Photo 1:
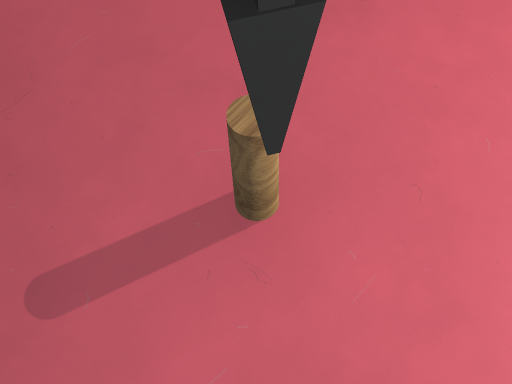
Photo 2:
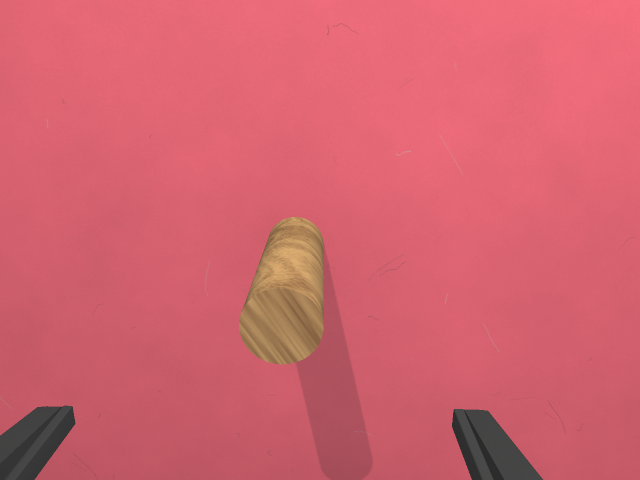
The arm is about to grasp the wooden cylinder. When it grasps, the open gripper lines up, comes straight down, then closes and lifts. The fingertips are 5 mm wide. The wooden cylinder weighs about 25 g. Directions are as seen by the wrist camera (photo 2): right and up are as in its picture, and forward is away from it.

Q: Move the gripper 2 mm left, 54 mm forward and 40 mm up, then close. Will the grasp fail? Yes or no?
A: Yes

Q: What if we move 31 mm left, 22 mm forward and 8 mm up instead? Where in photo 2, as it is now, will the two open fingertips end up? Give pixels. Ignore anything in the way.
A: [0, 356] and [316, 358]
